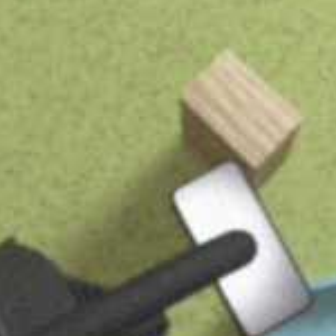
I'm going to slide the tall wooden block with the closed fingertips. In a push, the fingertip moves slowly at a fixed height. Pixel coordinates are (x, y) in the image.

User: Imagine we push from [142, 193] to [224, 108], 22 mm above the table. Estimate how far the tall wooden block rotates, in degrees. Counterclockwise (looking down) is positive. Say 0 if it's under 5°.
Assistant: -47
